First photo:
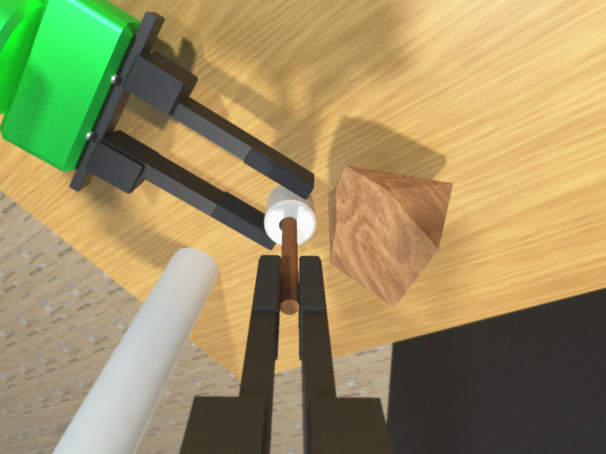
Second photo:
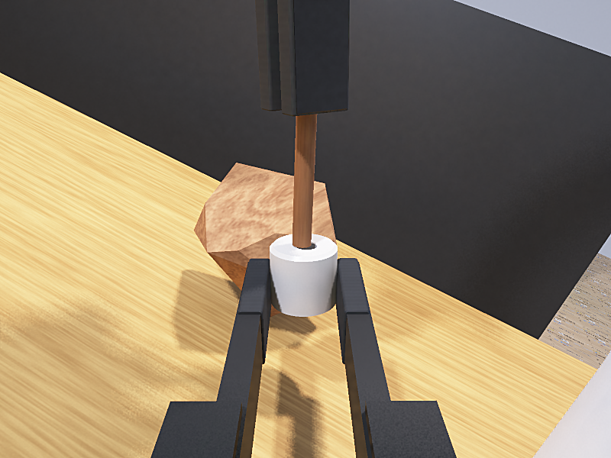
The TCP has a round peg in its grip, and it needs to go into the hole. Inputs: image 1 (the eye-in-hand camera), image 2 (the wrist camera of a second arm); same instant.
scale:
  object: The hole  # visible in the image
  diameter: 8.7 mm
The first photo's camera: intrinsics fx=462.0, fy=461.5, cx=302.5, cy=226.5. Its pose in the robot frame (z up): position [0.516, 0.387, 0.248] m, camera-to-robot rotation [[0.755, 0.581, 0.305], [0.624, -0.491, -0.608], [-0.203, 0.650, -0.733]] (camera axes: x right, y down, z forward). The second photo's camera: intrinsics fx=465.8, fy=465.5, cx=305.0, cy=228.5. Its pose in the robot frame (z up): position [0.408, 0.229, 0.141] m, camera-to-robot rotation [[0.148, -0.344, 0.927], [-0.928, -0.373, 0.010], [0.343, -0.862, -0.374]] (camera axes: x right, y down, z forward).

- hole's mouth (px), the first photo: (286, 225)
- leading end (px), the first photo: (289, 223)
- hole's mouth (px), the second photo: (306, 245)
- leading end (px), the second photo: (301, 244)
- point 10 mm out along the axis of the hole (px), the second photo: (306, 223)
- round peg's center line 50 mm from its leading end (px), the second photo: (306, 122)
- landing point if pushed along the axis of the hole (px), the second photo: (301, 245)
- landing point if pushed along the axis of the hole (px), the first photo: (289, 222)
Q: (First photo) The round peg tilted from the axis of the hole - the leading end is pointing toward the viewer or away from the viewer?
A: toward
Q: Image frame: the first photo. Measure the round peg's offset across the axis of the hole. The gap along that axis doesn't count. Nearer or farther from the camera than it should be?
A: nearer
